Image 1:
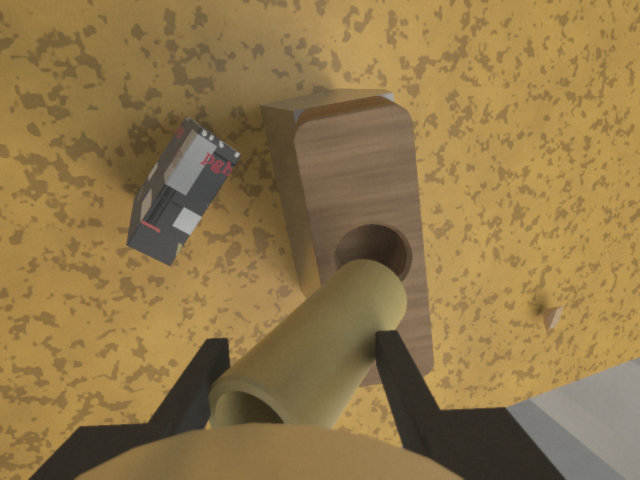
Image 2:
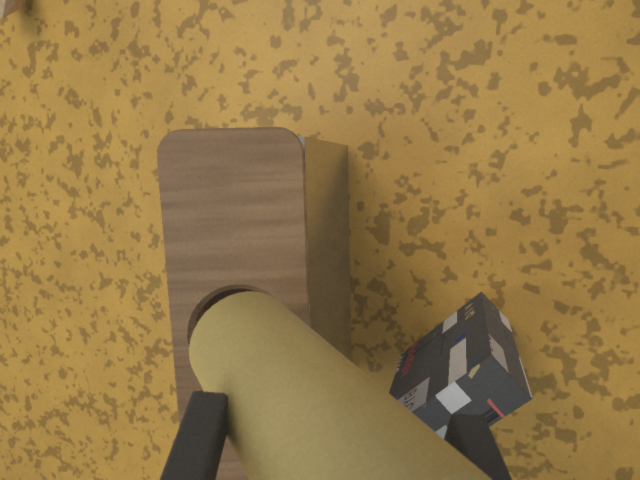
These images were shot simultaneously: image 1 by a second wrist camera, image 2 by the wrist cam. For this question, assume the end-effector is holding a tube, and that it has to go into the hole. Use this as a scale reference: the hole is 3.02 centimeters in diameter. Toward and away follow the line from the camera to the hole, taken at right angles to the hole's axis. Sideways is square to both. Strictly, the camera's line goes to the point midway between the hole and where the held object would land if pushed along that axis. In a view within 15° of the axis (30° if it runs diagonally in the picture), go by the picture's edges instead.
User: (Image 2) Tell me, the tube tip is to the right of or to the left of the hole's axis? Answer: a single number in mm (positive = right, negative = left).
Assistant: 1.5

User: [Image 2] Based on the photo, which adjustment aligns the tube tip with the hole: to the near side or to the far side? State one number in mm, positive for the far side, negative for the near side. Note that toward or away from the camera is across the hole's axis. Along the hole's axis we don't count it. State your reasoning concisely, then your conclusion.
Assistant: Image 2: tip at (243, 342), hole at (240, 335)
Image 1: tip at (368, 295), hole at (371, 260)
Let g be the gap along the axis, d the offset away from image 2's camera, and s the offset to the right in image 2
s ≈ 1.5 mm
In image 2 it looks 1.3 mm out along the axis: 0.39 g + 0.92 d - 0.01 s = 1.3
In image 1 it looks 12.5 mm out along the axis: 0.45 g - 0.77 d - 0.46 s = 12.5
Solving: g = 18.4 mm, d = -6.4 mm
=> 6.4
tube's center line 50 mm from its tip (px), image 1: (303, 372)
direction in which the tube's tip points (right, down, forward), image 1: [0.46, -0.32, 0.83]
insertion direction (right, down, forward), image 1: [-0.02, -0.39, 0.92]
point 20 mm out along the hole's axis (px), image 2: (229, 362)
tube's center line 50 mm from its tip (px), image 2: (338, 460)
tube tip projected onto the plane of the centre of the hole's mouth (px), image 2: (252, 319)
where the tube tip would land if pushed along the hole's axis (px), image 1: (363, 272)
